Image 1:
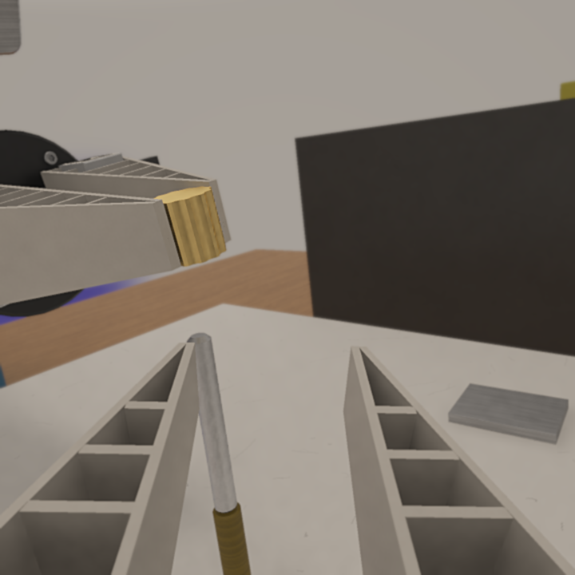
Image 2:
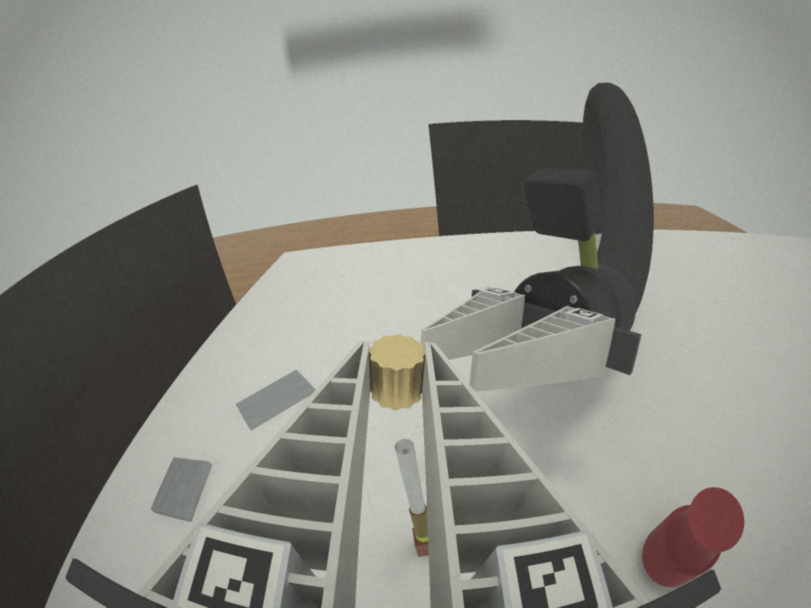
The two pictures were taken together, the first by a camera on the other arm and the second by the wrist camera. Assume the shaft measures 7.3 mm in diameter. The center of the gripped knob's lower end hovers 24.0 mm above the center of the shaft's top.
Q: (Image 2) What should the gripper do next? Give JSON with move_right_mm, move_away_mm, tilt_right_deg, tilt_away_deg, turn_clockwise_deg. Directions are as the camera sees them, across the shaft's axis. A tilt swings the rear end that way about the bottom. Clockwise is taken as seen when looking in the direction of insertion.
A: {"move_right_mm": -1.1, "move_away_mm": -4.6, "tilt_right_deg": -8, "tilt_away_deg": 1, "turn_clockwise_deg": 0}
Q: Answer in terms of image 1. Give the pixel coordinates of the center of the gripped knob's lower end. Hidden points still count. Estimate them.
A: (195, 255)
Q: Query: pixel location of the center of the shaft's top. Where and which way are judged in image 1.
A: (198, 335)
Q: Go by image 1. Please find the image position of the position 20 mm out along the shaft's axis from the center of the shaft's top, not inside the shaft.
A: (187, 268)
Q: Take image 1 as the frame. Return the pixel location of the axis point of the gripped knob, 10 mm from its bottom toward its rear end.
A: (186, 220)
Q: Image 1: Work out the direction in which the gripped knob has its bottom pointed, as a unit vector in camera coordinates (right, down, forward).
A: [0.19, 0.91, 0.36]
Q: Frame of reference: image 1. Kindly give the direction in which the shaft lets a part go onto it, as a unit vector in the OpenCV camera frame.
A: [0.11, 0.96, 0.25]
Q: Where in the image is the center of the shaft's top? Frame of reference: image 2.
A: (403, 444)
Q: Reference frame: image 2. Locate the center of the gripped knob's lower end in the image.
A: (396, 390)
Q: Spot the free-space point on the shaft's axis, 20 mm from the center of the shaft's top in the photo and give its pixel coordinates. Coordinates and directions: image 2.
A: (396, 409)
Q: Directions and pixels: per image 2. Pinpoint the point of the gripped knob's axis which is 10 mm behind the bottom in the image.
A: (396, 368)
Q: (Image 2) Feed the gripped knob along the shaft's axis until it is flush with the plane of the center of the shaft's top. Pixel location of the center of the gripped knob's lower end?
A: (404, 434)
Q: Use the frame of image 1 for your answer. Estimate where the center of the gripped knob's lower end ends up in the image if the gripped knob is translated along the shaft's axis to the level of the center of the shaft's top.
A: (208, 337)
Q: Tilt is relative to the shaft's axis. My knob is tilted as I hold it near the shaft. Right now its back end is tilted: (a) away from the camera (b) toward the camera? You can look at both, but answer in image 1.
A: b
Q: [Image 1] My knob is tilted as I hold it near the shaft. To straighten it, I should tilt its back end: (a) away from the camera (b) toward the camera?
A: a
